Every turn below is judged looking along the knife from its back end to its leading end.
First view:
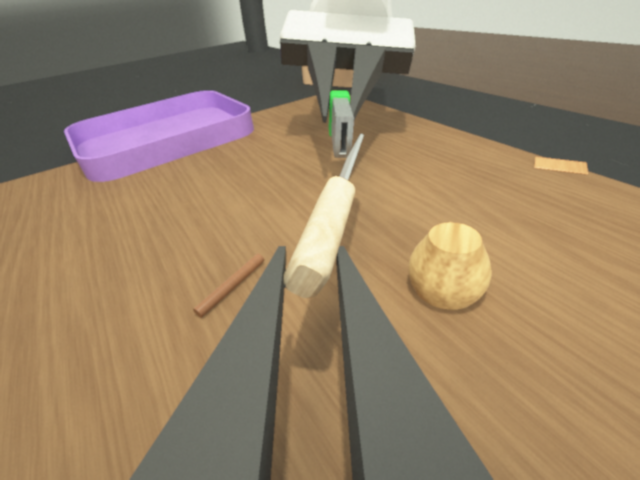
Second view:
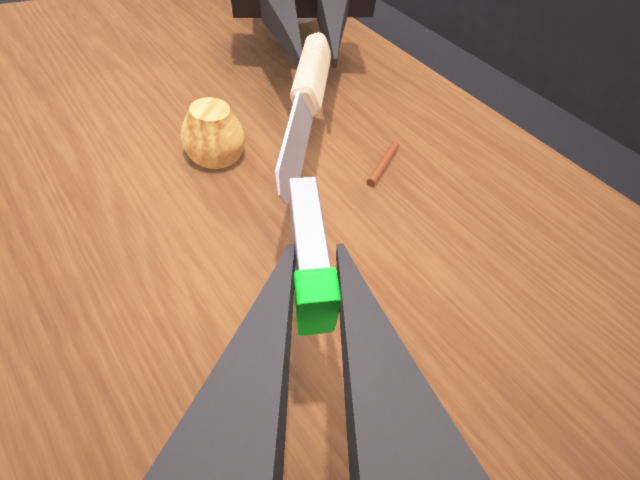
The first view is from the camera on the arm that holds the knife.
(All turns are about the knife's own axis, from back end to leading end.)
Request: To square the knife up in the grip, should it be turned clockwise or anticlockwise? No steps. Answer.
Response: anticlockwise
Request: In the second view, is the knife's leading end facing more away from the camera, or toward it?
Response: toward
